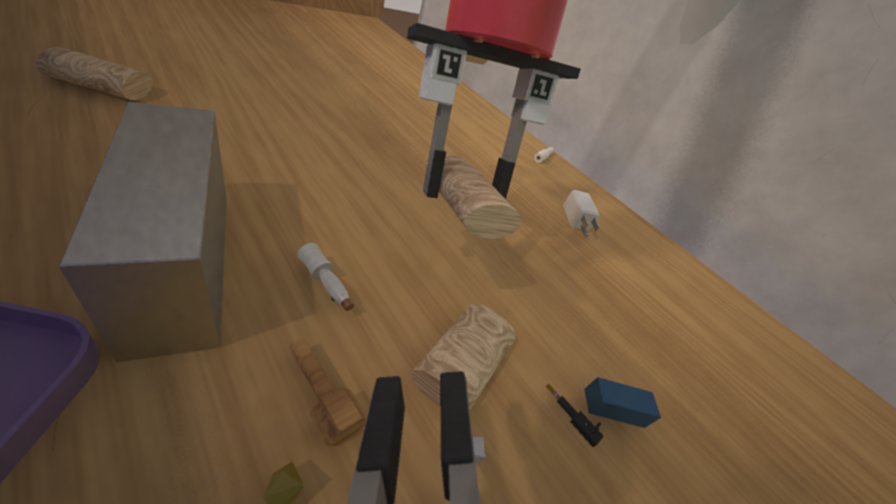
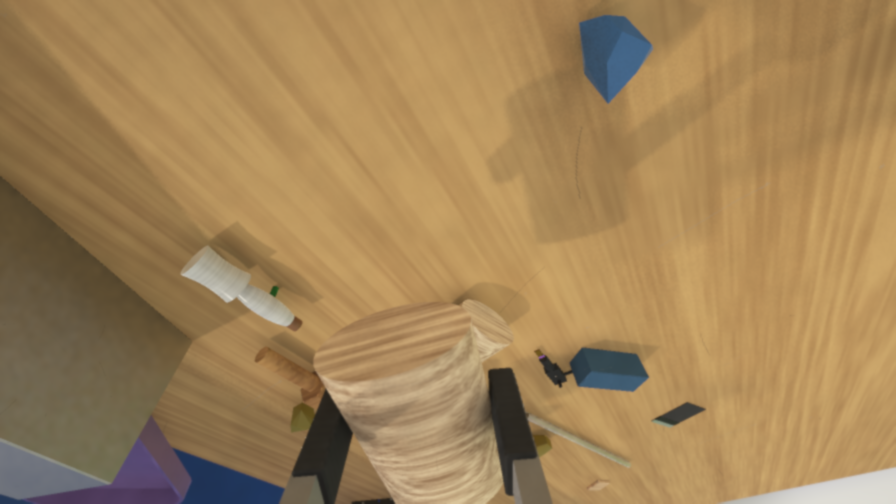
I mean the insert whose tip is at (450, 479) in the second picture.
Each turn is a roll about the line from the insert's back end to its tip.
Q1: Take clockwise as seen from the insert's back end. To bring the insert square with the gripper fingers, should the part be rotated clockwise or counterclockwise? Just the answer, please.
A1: Clockwise
